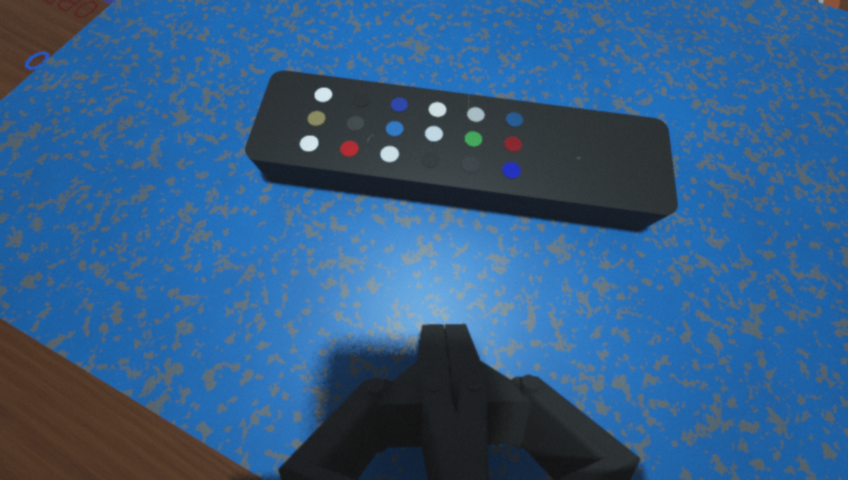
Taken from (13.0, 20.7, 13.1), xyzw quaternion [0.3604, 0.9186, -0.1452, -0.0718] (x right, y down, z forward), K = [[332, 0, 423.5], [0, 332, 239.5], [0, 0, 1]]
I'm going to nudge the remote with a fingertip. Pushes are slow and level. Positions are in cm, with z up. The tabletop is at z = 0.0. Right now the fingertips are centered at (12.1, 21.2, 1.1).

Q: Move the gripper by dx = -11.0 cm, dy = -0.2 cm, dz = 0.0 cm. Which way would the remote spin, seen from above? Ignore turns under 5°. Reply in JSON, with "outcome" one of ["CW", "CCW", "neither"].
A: {"outcome": "CCW"}

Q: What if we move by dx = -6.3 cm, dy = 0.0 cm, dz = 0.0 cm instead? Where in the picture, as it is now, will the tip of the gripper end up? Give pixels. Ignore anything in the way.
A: (558, 229)

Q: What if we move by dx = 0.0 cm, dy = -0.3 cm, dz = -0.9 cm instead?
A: (435, 338)

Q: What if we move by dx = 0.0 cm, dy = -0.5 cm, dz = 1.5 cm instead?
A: (436, 330)
